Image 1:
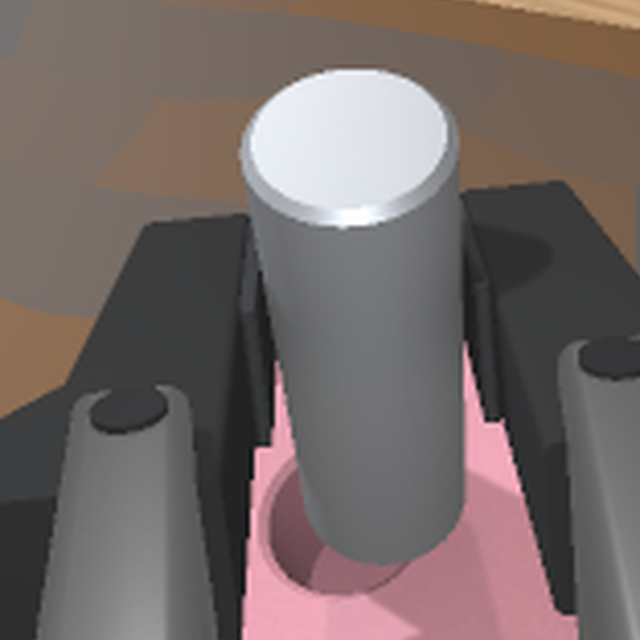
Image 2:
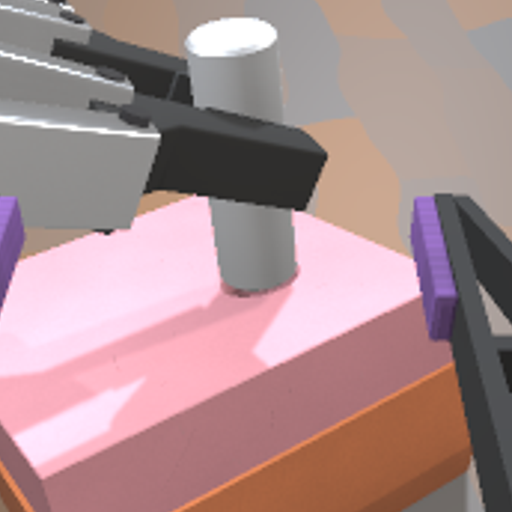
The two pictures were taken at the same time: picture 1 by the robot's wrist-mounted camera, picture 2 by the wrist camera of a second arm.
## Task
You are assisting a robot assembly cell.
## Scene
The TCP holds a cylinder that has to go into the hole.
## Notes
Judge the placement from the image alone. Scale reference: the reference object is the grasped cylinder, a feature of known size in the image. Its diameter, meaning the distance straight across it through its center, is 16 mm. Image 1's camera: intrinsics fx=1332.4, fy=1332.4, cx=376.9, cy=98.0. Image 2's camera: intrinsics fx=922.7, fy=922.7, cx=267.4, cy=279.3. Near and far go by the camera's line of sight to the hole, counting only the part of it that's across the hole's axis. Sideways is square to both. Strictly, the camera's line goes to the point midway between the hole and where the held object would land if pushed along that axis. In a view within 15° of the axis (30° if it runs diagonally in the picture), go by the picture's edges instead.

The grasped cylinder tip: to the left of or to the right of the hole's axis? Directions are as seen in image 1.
right
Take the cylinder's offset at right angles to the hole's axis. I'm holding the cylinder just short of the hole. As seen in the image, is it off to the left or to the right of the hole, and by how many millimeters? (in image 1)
To the right, 4.5 mm
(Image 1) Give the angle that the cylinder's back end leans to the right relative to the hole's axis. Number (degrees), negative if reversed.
+10
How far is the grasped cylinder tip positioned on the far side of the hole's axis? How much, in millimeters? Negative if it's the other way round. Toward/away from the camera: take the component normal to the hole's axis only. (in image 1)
-2.7
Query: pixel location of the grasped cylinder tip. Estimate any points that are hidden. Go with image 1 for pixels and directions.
(385, 492)
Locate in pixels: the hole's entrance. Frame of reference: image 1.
(343, 511)
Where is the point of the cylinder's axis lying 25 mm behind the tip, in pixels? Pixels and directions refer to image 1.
(369, 341)
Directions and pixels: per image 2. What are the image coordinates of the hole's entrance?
(257, 276)
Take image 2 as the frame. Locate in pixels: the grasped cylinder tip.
(258, 269)
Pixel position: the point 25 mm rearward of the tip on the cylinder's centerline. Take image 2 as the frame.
(245, 162)
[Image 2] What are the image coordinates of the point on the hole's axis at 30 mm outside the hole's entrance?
(232, 140)
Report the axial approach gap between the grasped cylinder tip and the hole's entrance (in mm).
3.9
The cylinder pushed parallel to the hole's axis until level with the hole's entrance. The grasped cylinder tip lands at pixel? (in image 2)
(261, 286)
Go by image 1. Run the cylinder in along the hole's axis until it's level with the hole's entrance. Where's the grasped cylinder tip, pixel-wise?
(394, 511)
